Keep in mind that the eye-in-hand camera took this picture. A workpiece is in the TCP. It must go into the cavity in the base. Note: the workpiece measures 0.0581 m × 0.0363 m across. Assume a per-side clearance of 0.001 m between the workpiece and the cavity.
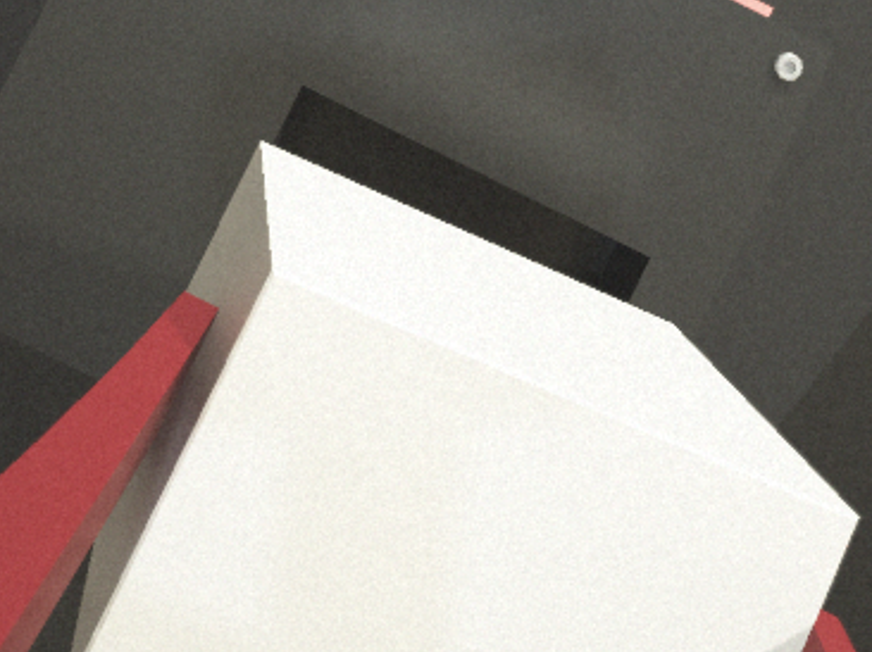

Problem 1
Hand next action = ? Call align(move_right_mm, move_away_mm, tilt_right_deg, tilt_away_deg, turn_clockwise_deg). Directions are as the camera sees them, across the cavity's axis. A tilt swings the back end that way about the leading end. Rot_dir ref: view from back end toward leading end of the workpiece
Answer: align(0.1, 1.9, -11, 1, 0)

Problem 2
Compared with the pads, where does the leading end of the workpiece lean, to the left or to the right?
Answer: left
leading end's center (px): [408, 371]
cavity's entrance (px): [421, 283]
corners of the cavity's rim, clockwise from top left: [302, 85], [650, 257], [541, 482], [190, 309]
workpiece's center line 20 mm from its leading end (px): [434, 446]
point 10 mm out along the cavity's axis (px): [418, 306]
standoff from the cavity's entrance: 38.0 mm
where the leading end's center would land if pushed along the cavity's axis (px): [422, 270]
